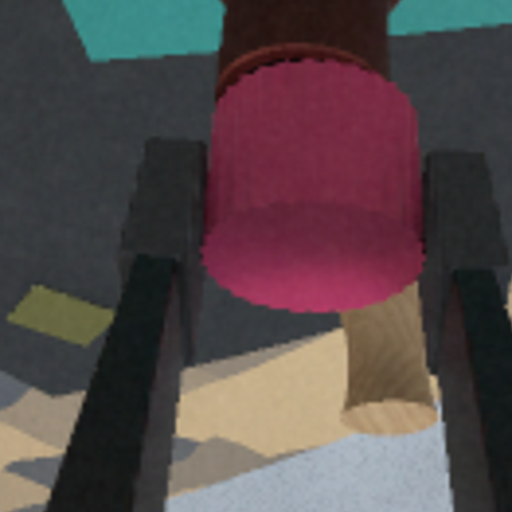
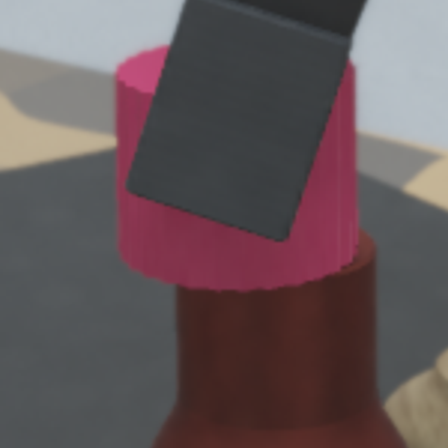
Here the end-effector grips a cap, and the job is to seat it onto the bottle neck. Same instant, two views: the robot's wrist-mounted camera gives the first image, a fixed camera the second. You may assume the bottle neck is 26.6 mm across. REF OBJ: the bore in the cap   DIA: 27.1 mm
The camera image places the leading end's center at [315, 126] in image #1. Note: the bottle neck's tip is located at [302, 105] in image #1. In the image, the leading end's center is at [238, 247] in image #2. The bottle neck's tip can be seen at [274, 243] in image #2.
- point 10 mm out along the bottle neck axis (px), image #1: [300, 159]
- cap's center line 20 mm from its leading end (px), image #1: [313, 237]
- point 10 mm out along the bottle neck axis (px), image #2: [273, 170]
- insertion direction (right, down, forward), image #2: [0.02, 0.98, 0.17]
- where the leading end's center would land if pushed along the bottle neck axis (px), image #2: [238, 249]
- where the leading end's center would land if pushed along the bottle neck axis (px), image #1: [315, 125]

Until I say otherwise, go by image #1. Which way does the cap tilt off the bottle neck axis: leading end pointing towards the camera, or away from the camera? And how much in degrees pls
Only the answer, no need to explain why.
0 deg

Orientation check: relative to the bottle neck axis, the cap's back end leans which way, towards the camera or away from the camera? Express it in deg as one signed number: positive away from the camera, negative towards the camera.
0

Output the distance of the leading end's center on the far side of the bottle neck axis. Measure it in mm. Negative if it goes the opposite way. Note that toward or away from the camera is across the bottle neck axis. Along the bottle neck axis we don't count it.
4.7

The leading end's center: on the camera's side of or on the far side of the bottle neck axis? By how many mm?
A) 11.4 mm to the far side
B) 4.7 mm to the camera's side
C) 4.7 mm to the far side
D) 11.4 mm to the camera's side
C
